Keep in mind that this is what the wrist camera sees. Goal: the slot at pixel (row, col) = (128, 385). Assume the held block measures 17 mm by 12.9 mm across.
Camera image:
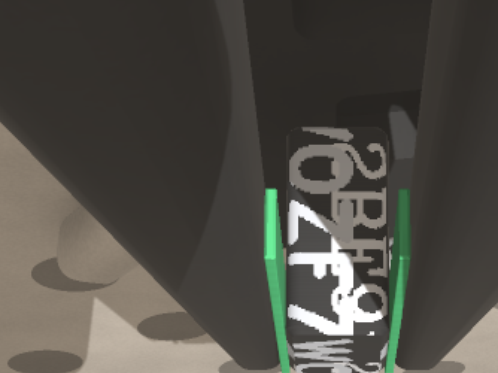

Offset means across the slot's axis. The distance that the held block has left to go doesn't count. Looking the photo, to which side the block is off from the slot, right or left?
Left
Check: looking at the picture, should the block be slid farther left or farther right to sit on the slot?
Farther right
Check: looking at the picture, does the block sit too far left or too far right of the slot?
Too far left
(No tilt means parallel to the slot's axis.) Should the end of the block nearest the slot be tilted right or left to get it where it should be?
left
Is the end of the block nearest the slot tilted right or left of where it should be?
right
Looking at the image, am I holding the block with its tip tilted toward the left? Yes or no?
No
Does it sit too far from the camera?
No.
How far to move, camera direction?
8 mm away from the camera.
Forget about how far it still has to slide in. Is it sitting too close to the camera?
Yes
